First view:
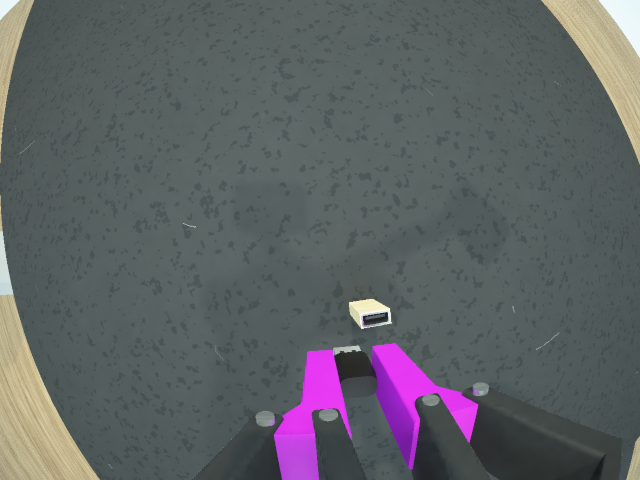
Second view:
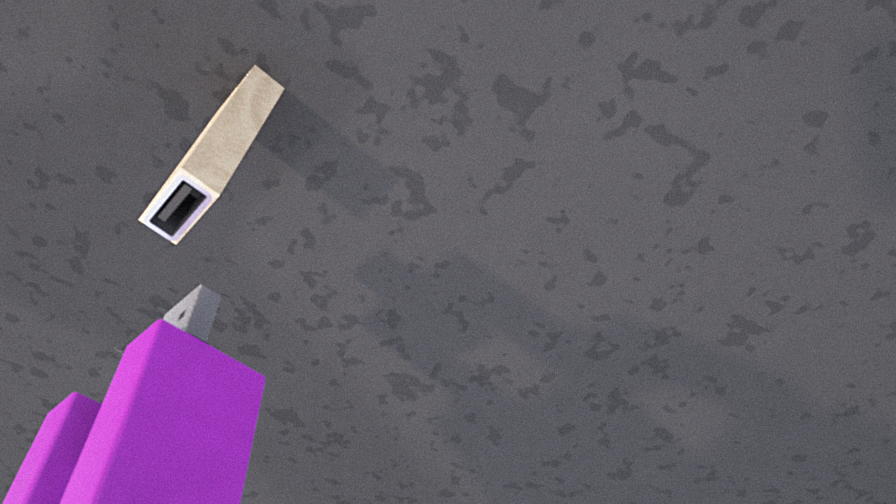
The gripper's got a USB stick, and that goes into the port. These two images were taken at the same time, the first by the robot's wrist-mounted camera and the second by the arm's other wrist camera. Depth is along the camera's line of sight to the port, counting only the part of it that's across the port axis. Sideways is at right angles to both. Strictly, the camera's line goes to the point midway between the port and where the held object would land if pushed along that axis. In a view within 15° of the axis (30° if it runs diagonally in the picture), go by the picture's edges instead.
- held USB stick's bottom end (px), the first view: [346, 350]
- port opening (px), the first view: [375, 318]
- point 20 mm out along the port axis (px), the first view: [386, 327]
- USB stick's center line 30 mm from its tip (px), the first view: [356, 382]
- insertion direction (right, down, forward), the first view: [-0.03, 0.08, 1.00]
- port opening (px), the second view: [177, 209]
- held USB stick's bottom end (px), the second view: [193, 305]
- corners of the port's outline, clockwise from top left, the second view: [182, 178], [208, 196], [172, 237], [147, 221]
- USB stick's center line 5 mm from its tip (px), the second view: [185, 325]
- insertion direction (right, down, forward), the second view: [0.10, -0.62, 0.78]
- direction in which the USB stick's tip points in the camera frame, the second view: [0.01, -0.68, 0.74]
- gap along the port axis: 1.5 mm
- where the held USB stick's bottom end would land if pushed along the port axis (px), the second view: [196, 299]
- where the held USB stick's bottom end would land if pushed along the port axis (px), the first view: [345, 349]
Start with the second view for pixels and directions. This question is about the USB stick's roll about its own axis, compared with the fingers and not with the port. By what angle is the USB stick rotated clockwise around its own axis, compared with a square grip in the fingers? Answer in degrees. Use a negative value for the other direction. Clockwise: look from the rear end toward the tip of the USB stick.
0
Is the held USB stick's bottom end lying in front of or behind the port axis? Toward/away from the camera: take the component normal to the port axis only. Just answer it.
behind
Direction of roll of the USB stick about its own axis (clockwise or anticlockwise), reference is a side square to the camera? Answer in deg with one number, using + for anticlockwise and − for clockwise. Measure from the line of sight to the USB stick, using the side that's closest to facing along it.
-21
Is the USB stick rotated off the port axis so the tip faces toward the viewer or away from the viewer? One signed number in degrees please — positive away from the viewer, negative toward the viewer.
-1
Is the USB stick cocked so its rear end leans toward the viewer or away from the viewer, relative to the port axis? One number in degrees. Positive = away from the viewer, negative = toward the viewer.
1
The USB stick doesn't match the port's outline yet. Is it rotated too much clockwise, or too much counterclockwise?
It's rotated too much clockwise.
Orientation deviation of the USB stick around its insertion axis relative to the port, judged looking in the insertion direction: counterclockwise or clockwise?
clockwise
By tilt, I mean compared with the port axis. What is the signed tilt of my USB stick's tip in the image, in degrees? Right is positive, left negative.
-7°
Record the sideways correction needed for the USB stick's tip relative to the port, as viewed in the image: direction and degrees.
Right, 7°
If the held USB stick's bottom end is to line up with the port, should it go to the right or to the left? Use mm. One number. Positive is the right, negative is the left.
-10.5
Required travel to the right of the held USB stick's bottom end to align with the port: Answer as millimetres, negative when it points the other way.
-10.5
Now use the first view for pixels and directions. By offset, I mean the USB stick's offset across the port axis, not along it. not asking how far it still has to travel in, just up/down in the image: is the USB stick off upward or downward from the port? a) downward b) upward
a
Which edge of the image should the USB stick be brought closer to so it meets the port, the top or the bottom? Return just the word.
top
